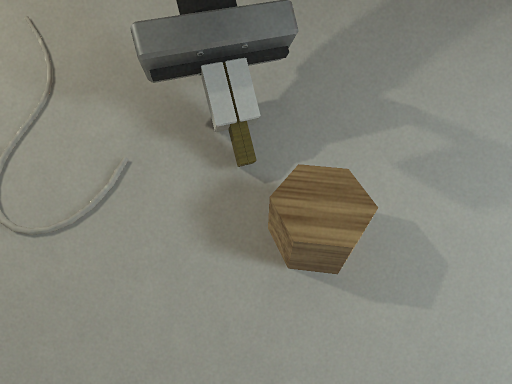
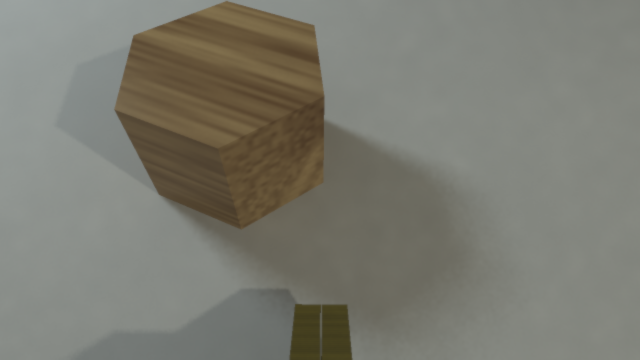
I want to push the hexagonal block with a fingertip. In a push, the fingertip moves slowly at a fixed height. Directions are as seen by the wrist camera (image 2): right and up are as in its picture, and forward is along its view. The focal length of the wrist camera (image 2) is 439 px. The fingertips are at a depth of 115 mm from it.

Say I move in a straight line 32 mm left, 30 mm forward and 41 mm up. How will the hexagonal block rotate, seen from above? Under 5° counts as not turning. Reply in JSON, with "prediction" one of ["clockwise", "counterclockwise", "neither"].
{"prediction": "clockwise"}

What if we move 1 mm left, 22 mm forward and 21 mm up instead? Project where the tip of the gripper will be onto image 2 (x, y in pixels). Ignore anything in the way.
(317, 244)
